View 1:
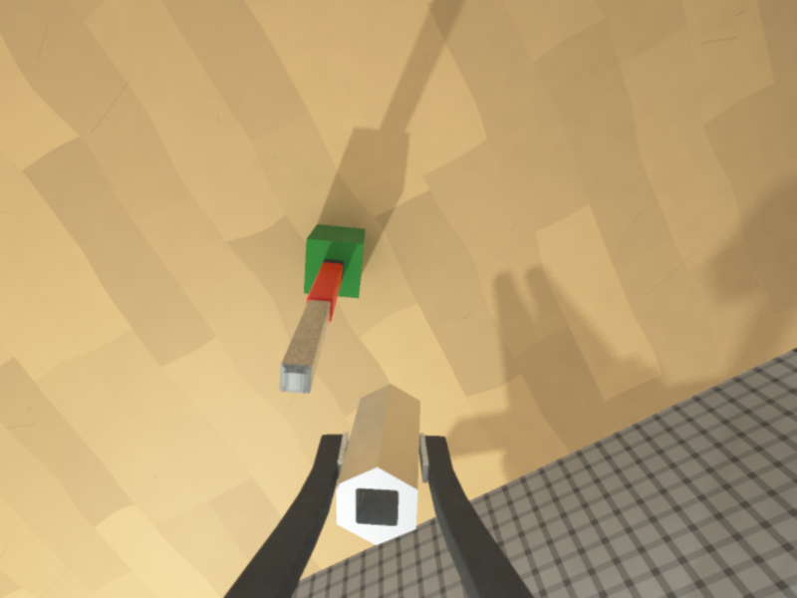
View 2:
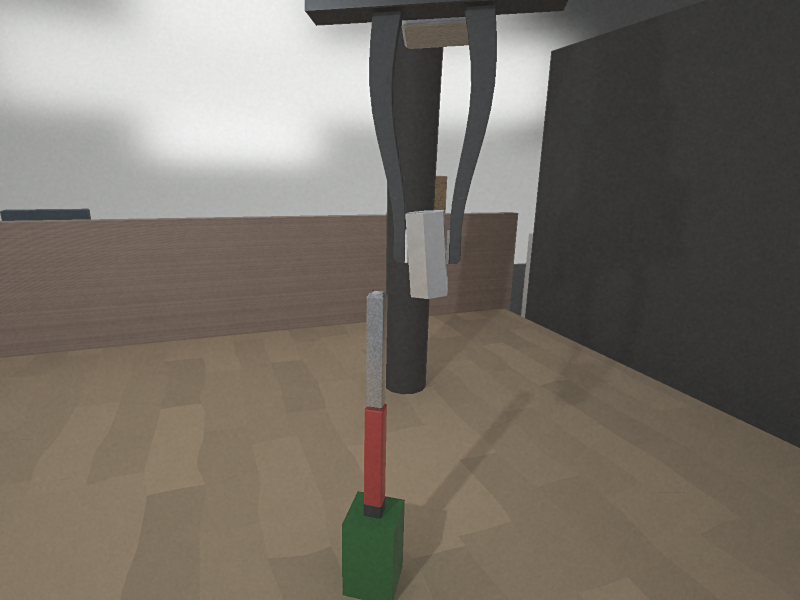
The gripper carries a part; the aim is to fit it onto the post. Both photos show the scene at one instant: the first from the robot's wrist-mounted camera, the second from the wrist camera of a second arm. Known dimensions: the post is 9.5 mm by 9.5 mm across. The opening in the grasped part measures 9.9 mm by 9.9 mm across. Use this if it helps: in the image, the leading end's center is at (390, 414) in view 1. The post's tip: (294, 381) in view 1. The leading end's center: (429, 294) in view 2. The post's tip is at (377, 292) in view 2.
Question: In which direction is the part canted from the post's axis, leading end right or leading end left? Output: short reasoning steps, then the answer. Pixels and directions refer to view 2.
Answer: Leading end at (429, 294)
30 mm back along its center line: (426, 235)
If it were straight, that would be at (432, 235)
The difference has a component of 5.7 px left
At about 2.02 px/mm, that's 5.7 / 2.02 = 2.8 mm
Its back end leans asin(2.8 / 30) = 5° that way, so its leading end points right
So: right
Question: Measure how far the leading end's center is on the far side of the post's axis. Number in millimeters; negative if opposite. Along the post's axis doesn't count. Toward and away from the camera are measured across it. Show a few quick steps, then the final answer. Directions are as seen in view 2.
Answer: View 2: leading end at (429, 294), post at (377, 292)
View 1: leading end at (390, 414), post at (294, 381)
Let g be the gap along the axis, d the offset away from view 2's camera, and s the offset to the right in view 2
s ≈ 27.6 mm
In view 2 it looks -0.6 mm out along the axis: 0.97 g + 0.25 d - 0.01 s = -0.6
In view 1 it looks 0.9 mm out along the axis: 0.47 g - 0.79 d - 0.39 s = 0.9
Solving: g = 3.0 mm, d = -13.0 mm
So: -13.0
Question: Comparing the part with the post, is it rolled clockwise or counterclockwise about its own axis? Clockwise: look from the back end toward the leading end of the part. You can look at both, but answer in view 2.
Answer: counterclockwise
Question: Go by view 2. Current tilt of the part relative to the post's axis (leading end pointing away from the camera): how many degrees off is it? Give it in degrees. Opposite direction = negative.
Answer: -1
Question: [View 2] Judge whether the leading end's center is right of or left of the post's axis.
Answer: right
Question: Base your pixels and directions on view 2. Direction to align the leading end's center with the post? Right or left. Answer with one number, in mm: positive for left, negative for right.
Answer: 27.6
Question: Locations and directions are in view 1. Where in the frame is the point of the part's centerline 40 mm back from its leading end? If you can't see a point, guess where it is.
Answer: (377, 502)
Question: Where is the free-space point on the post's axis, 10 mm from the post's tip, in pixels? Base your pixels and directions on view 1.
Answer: (289, 397)
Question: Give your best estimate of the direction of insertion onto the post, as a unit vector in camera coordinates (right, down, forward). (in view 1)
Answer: [-0.04, -0.31, 0.95]
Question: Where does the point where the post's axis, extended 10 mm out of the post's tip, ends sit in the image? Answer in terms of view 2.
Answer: (377, 274)
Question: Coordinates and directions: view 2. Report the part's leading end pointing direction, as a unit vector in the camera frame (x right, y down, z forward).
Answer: [0.08, 0.97, 0.24]
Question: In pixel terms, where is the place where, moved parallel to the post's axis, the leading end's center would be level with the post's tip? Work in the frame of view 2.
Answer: (429, 300)
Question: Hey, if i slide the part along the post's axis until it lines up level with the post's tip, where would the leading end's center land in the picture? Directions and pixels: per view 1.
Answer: (389, 409)
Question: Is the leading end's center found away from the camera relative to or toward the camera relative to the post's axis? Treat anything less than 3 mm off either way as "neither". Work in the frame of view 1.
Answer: away
